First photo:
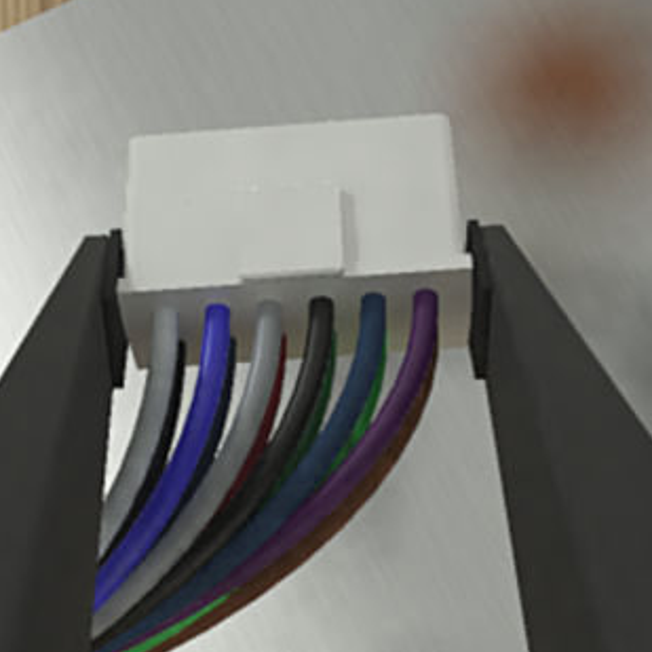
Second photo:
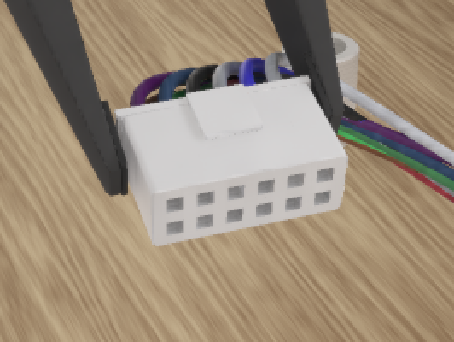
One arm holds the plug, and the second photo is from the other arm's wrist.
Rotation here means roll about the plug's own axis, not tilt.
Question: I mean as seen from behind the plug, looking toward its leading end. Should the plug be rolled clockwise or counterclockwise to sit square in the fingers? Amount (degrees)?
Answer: clockwise, 4°
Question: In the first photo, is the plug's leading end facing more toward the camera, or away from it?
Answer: away
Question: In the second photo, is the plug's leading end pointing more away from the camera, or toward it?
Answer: toward
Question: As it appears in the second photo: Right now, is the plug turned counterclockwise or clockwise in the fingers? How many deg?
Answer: clockwise, 4°
